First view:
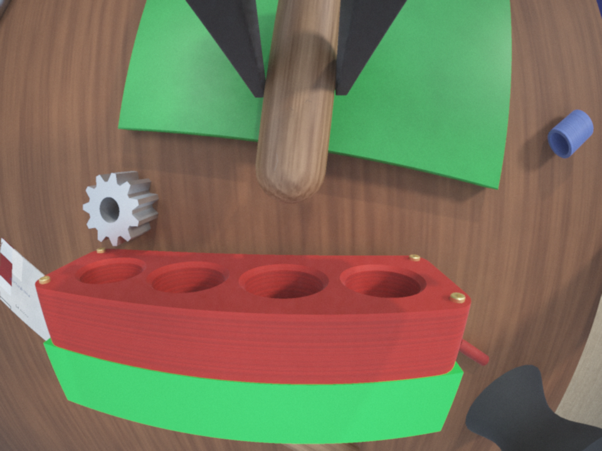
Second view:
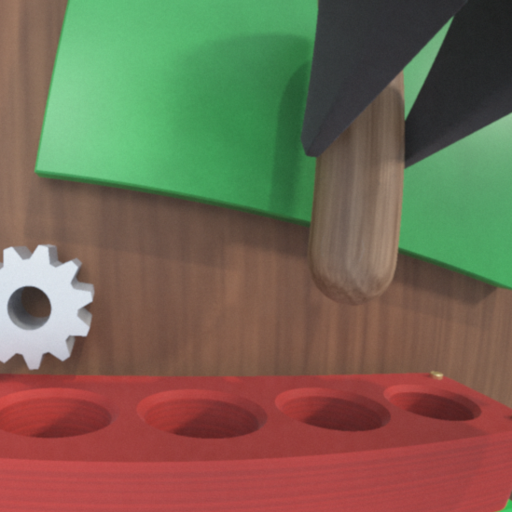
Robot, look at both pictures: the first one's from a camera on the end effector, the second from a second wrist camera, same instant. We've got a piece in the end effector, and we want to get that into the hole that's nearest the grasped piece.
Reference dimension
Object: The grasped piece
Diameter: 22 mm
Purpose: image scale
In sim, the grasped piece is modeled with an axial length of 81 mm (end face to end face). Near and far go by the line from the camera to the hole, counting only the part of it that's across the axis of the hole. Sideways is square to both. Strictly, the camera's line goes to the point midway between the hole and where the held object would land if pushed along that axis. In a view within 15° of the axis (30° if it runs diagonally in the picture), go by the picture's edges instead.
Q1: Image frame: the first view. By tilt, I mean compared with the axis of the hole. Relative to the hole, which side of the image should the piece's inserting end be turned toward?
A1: Right
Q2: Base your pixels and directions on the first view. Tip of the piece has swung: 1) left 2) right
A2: 1
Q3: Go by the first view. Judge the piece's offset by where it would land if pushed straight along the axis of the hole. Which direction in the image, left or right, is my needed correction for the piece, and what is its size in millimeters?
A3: Left, 1.0 mm
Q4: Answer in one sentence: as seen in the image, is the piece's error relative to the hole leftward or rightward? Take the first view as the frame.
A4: Its error is rightward.
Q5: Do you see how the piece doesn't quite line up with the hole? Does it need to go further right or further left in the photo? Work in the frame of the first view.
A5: It needs to go further left.
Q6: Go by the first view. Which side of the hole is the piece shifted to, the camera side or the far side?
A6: The far side, 2.2 mm.
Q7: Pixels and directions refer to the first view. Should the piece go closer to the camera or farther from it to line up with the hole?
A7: Closer
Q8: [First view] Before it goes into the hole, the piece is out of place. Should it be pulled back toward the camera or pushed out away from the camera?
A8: Pulled back
